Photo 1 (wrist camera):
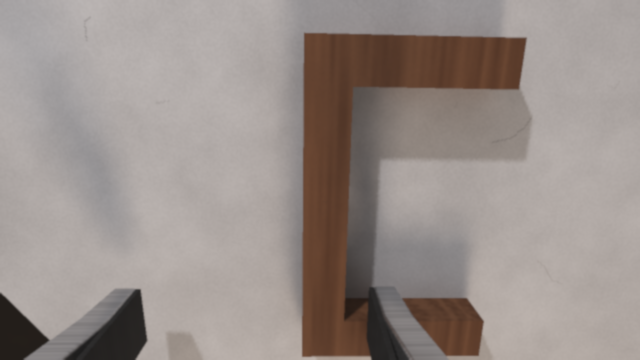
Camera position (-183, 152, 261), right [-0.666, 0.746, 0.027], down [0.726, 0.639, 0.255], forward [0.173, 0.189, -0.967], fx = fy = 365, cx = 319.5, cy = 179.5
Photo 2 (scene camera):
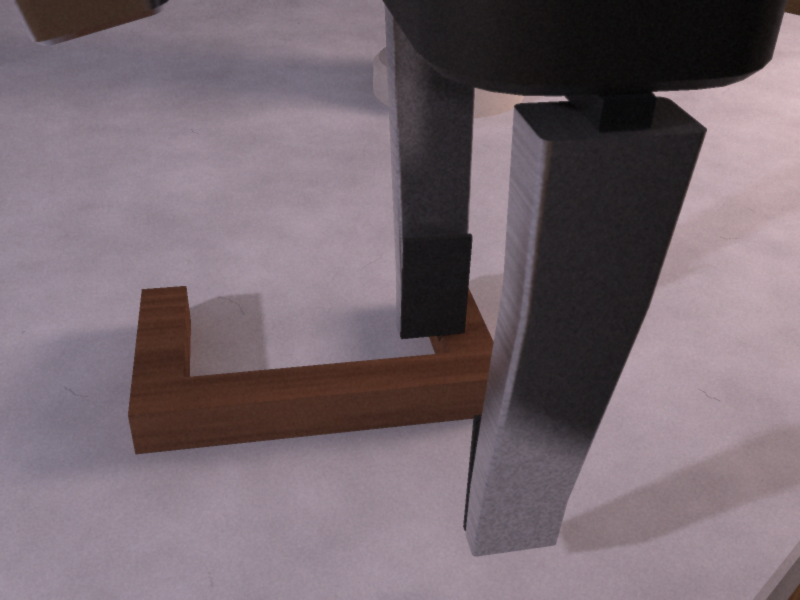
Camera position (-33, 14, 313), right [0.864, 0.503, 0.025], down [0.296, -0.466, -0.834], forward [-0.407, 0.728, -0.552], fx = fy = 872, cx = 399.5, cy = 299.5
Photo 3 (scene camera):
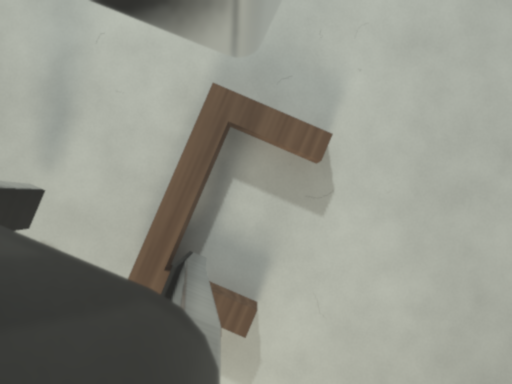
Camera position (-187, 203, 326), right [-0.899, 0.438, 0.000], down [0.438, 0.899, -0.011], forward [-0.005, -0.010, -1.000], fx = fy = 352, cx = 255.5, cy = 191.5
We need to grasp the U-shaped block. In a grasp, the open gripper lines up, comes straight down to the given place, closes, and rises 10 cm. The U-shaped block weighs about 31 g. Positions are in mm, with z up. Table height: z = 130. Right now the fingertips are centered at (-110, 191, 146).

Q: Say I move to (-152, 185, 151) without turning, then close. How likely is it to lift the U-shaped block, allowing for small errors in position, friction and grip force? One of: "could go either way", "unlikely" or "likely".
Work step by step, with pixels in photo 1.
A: Open fingertips: (197, 229) and (444, 228)
Their height above the table: 21 mm
Way in: clear.
Between the pads: nothing. They close 6 mm short of it.
Answer: unlikely

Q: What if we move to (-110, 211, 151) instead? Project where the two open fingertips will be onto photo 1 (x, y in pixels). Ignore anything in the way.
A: (185, 355) and (409, 352)
